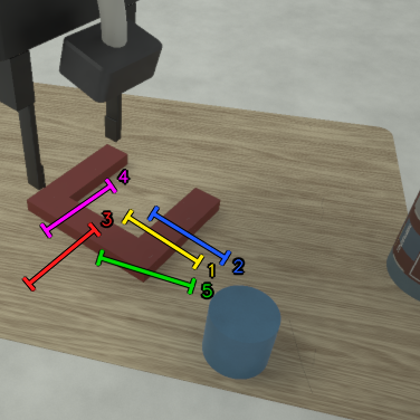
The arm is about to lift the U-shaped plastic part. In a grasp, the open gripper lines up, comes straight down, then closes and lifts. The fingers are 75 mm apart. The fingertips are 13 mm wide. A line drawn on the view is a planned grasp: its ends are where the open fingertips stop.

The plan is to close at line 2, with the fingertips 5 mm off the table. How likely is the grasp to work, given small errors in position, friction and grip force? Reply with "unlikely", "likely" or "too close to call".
likely
